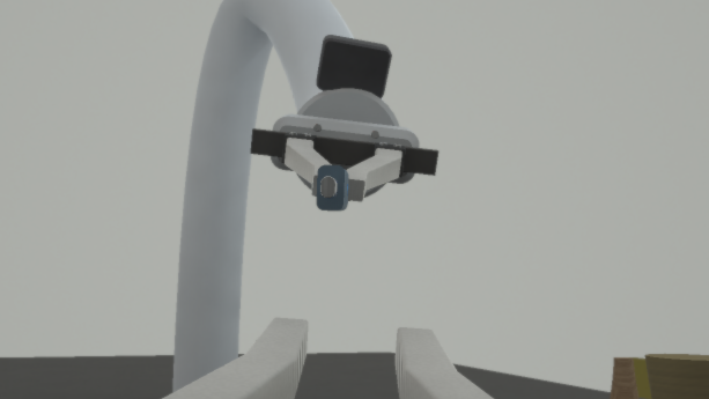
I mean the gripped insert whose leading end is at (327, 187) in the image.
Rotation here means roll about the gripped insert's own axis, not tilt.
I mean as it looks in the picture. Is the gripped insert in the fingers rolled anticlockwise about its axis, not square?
Yes

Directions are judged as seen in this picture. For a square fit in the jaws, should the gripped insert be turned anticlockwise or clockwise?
Clockwise

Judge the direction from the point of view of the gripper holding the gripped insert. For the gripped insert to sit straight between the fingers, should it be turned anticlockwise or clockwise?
Anticlockwise
